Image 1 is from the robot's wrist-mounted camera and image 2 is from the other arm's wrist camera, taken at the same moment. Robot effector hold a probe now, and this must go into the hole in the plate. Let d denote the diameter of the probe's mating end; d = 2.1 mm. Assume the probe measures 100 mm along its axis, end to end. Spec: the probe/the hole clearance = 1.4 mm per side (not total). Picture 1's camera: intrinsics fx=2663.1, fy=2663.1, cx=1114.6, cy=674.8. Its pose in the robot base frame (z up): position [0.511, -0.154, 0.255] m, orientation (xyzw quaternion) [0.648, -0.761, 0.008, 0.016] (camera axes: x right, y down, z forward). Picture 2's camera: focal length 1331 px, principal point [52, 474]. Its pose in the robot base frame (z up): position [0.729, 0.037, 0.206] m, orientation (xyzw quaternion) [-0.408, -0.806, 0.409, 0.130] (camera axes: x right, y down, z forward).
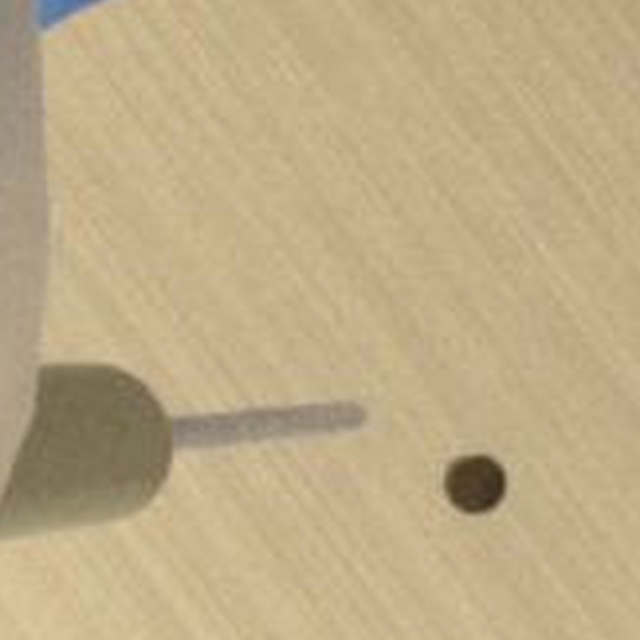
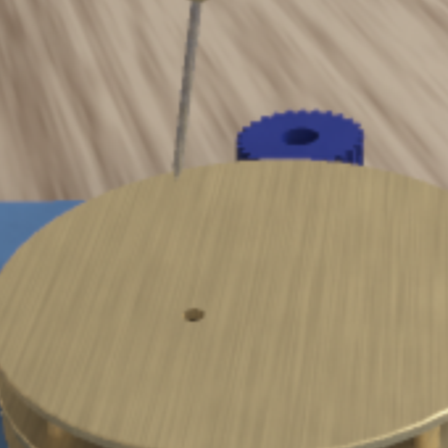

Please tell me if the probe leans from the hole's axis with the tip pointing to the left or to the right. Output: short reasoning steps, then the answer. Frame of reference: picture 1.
Tip at [367, 414]
30 mm back along its center line: [173, 435]
If it were straight, that would be at [231, 365]
The difference has a component of 60.6 px to the left
At about 18.4 px/mm, that's 60.6 / 18.4 = 3.3 mm
Its rear end leans asin(3.3 / 30) = 6° that way, so its tip points to the right
Final answer: Right

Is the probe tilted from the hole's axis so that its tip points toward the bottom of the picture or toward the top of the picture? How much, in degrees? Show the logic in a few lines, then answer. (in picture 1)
Tip at [367, 414]
30 mm back along its center line: [173, 435]
If it were straight, that would be at [231, 365]
The difference has a component of 68.9 px toward the bottom of the picture
At about 18.22 px/mm, that's 68.9 / 18.22 = 3.8 mm
Its rear end leans asin(3.8 / 30) = 7° that way, so its tip points toward the top of the picture
Final answer: Up, 7°

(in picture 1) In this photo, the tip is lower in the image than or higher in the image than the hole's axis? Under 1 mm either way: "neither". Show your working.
Tip at [367, 414], hole at [475, 483]
Gap along the axis ≈ 33.7 mm
Pushed straight in, it lands at [472, 452]
Its miss has a component of 30.8 px toward the top of the picture
Scale that way ≈ 12.7 px/mm
Offset = 30.8 / 12.7 = 2.4 mm
Final answer: Higher

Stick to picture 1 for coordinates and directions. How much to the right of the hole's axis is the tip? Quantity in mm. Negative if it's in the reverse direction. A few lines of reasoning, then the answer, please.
Tip at [367, 414], hole at [475, 483]
Gap along the axis ≈ 33.7 mm
Pushed straight in, it lands at [472, 452]
Its miss has a component of 2.4 px to the left
Scale that way ≈ 12.79 px/mm
Offset = 2.4 / 12.79 = 0.2 mm
Final answer: -0.2
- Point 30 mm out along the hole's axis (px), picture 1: [383, 455]
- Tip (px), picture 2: [176, 181]
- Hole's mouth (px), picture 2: [193, 314]
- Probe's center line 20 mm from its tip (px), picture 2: [186, 87]
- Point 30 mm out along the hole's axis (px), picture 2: [185, 192]
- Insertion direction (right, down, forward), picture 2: [0.12, 0.77, 0.63]
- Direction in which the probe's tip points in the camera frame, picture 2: [-0.04, 0.77, 0.64]
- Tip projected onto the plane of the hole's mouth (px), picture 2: [186, 320]

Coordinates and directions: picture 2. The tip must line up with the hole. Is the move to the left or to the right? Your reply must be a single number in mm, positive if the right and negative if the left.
1.6

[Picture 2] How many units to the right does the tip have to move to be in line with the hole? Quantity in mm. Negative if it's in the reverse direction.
1.6
